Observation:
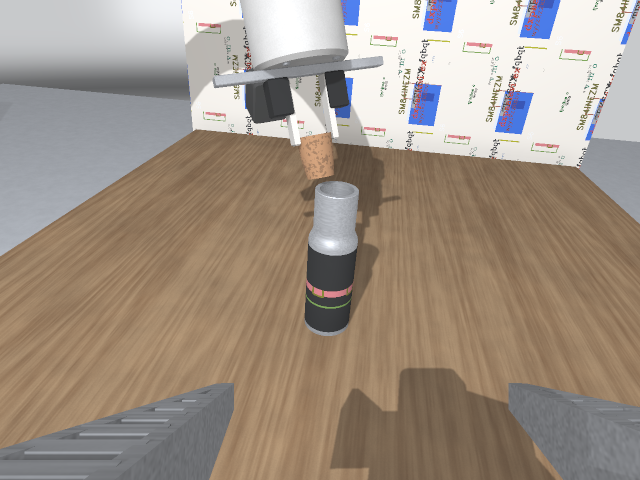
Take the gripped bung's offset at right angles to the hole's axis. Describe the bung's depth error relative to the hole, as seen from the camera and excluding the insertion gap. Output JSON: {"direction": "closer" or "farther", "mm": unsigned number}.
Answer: {"direction": "farther", "mm": 9.4}
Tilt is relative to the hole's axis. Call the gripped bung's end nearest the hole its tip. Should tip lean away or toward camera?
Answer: away
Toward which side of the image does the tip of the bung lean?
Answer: Right
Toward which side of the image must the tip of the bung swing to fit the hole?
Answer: Left
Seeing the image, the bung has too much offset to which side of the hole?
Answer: The left
